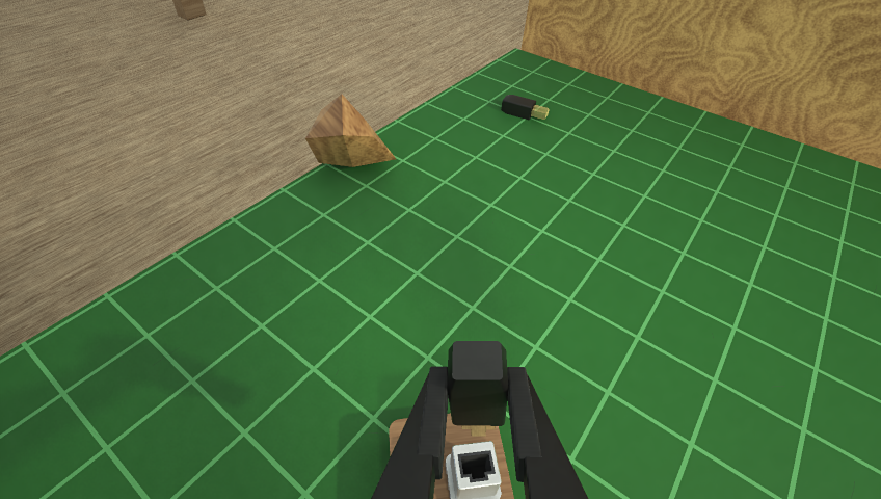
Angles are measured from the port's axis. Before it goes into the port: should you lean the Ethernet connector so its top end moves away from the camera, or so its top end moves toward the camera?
away

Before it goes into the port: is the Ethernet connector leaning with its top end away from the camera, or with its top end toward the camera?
toward

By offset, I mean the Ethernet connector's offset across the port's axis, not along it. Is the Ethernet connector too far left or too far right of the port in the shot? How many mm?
Left, 3.3 mm

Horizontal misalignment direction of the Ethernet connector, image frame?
left

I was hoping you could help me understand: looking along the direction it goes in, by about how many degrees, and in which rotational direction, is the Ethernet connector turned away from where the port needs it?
10° clockwise

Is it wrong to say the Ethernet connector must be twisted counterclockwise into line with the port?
No

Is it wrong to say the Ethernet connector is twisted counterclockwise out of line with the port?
Yes

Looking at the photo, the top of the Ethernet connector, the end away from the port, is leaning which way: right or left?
left
